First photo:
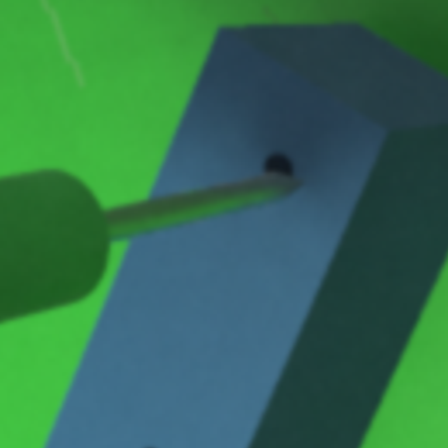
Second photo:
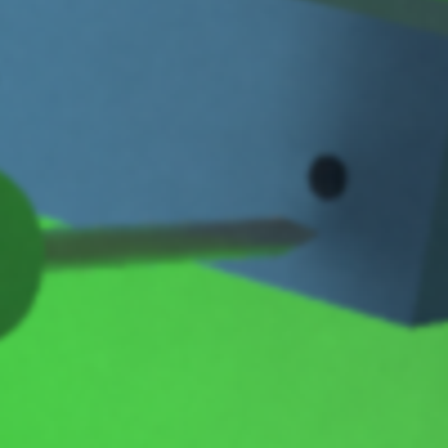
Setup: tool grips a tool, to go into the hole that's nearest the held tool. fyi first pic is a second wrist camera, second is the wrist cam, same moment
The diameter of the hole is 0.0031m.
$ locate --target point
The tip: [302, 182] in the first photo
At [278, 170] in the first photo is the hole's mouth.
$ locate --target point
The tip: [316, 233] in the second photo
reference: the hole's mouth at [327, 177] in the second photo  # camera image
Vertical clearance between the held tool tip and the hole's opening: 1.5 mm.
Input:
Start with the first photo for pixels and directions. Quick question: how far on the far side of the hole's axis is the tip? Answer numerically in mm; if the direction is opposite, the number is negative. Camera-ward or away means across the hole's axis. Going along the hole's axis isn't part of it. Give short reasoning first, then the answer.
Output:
The first photo: tip at [302, 182], hole at [278, 170]
The second photo: tip at [316, 233], hole at [327, 177]
Let g be the gap along the axis, d the offset away from the first photo's camera, and s the offset downward in the first photo
s ≈ 1.2 mm
In the first photo it looks -1.9 mm out along the axis: 0.57 g + 0.82 d - 0.01 s = -1.9
In the second photo it looks 3.5 mm across the axis (down is positive): -0.94 d + 0.34 s = 3.5
Solving: g = 1.4 mm, d = -3.3 mm
Answer: -3.3
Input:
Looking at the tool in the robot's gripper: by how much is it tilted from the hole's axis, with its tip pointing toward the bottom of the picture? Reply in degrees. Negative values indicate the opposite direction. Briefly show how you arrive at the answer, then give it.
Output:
Tip at [302, 182]
30 mm back along its center line: [49, 238]
If it were straight, that would be at [59, 218]
The difference has a component of 18.6 px toward the bottom of the picture
At about 14.38 px/mm, that's 18.6 / 14.38 = 1.3 mm
Its back end leans asin(1.3 / 30) = 2° that way, so its tip points toward the top of the picture
Answer: -2
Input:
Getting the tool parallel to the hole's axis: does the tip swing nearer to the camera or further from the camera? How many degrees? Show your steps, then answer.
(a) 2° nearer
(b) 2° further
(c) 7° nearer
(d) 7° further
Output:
If it were straight, the tool would be seen about 34° from end-on
It's seen about 36° from end-on
Its back end leans 36 - 34 = 2° further from the camera, so its tip points nearer to the camera
Answer: b
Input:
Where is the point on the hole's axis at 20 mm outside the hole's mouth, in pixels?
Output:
[125, 191]
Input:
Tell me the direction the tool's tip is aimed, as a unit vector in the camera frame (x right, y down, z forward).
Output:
[0.43, -0.10, 0.90]
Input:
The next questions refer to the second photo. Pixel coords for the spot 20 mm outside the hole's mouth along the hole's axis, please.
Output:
[128, 190]
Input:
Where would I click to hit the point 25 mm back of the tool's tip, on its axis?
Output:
[35, 251]
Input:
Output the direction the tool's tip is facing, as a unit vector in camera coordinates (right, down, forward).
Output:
[0.47, 0.03, 0.88]
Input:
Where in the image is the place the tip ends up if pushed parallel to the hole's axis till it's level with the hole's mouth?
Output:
[330, 232]
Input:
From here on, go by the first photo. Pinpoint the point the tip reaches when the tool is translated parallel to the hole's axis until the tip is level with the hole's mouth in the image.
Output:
[313, 180]
